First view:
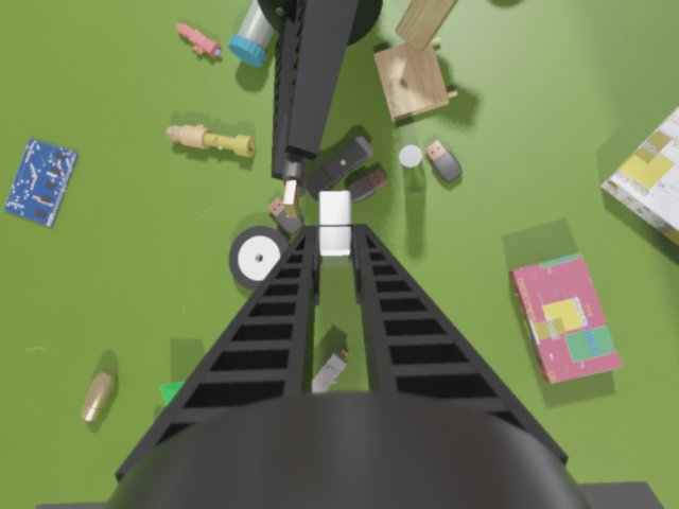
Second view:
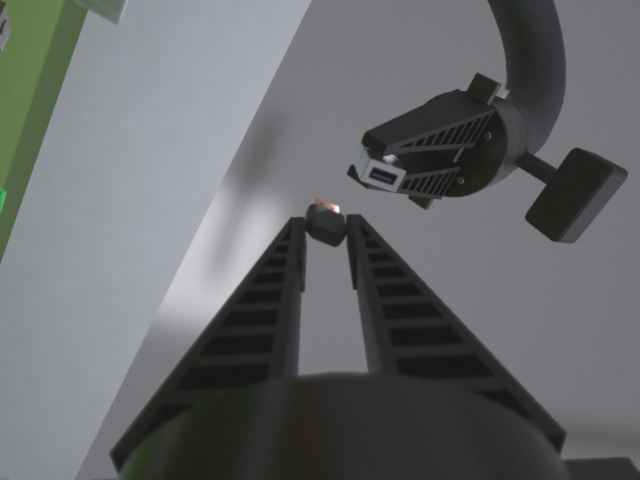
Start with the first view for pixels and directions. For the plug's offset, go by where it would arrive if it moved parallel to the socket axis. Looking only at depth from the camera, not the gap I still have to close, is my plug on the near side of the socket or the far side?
It's on the far side.

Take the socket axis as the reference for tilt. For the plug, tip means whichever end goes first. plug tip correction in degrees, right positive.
5

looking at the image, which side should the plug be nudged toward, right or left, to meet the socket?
right

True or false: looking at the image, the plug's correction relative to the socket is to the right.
True

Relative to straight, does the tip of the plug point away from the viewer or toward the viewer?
toward

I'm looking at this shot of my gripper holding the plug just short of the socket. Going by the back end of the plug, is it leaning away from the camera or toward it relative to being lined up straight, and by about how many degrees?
Away from the camera, 6°
